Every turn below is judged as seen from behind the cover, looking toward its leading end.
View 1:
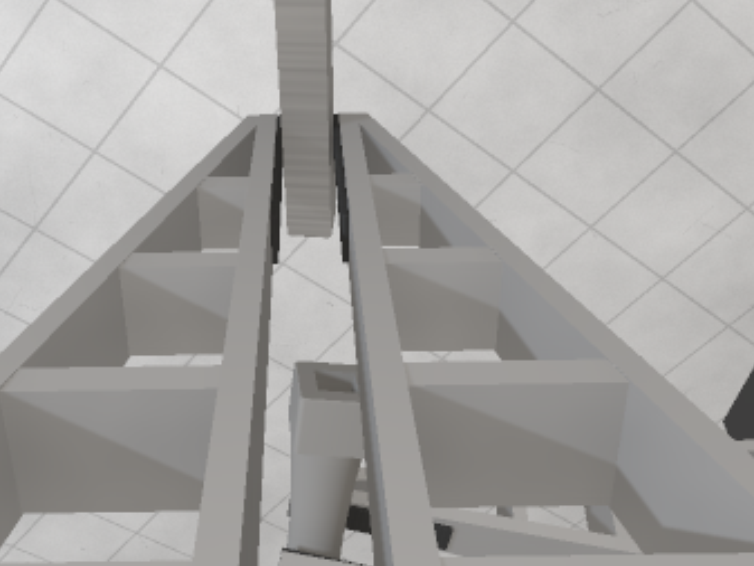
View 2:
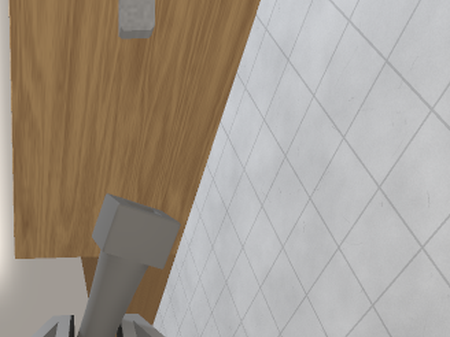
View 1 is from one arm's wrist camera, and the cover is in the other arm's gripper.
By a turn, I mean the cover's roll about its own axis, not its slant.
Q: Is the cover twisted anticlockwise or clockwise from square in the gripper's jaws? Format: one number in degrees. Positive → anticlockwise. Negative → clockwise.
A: -10

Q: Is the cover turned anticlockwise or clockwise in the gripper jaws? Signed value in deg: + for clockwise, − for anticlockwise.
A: +10

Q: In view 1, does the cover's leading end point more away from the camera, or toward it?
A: toward
